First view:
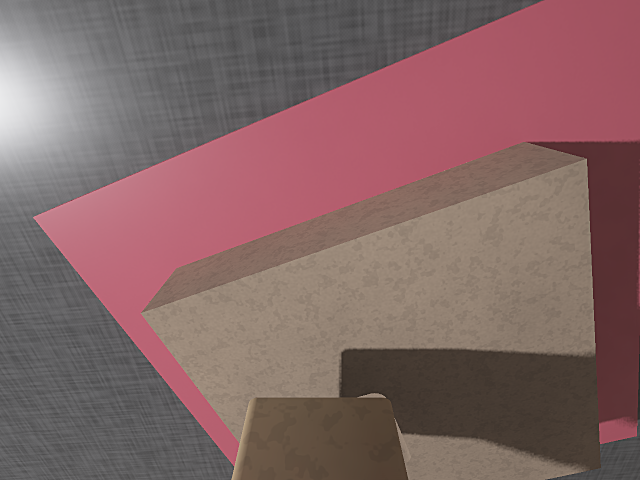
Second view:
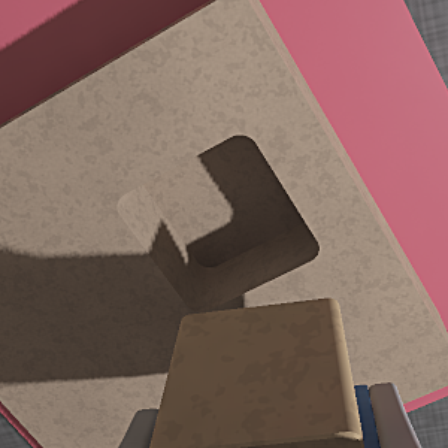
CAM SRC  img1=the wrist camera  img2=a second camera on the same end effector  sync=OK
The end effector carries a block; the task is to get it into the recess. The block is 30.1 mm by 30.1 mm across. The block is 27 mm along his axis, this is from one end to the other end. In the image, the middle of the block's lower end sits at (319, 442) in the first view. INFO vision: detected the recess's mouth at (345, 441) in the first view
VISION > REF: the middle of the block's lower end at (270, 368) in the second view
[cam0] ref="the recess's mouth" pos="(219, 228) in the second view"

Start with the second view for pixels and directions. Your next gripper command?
Turn the block 21° counterclockwise, as seen from its rear end. Shift the block 12.9 mm left and 20.3 mm toward the camera. Then guide it straight in.
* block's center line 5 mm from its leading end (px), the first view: (319, 465)
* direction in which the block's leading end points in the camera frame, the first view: [0.00, -0.42, 0.91]
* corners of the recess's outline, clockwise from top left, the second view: (110, 202), (246, 128), (325, 254), (195, 317)
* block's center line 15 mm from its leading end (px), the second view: (269, 443)
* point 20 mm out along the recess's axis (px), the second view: (206, 292)
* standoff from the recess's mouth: 15.3 mm
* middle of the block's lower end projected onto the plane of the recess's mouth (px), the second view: (270, 312)
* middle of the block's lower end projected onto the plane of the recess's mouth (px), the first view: (319, 387)
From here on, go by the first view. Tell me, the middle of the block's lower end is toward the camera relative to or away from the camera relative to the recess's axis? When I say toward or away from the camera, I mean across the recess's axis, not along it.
toward
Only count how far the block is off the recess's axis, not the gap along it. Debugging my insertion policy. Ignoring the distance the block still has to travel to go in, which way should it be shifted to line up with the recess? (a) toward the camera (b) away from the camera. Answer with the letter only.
b
